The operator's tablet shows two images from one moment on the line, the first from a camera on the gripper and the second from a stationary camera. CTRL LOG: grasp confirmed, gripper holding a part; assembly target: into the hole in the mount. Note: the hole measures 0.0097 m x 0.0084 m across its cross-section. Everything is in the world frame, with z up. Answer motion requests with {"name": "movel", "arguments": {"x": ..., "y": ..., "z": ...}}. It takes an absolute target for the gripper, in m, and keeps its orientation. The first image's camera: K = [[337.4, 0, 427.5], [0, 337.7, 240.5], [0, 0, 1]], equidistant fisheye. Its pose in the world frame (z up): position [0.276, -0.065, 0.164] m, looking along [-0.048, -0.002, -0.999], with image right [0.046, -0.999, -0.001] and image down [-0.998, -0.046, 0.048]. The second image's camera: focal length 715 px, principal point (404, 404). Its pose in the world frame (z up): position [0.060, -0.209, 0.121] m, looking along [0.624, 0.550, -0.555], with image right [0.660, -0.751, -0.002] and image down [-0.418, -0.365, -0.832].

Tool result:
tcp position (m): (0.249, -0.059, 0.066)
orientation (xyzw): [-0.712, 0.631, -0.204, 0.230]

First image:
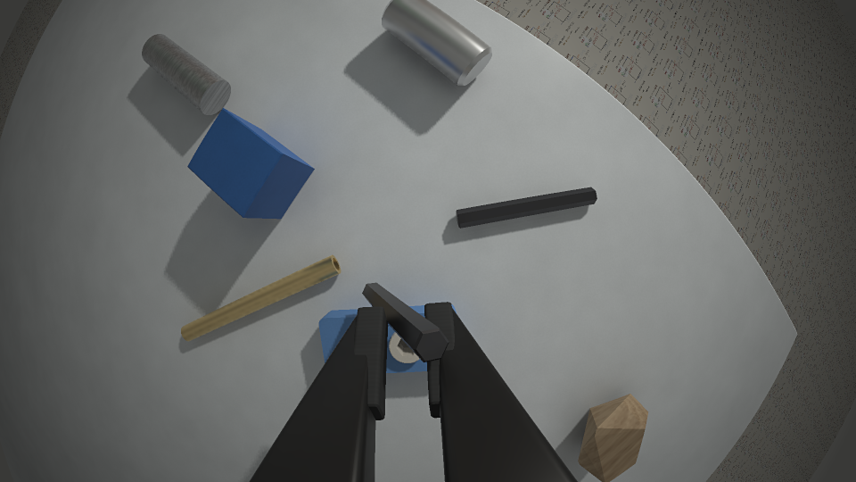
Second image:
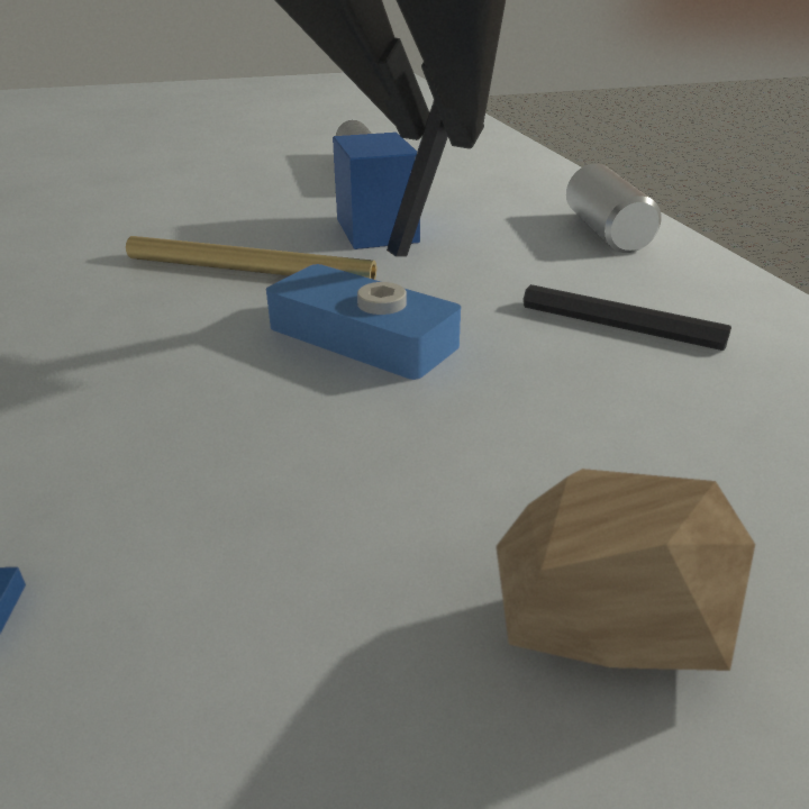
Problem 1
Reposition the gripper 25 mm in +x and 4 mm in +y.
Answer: {"name": "movel", "arguments": {"x": 0.274, "y": -0.055, "z": 0.066}}
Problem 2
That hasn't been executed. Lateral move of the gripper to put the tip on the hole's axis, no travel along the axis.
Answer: {"name": "movel", "arguments": {"x": 0.224, "y": -0.075, "z": 0.066}}
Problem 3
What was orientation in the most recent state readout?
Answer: [-0.712, 0.631, -0.204, 0.230]
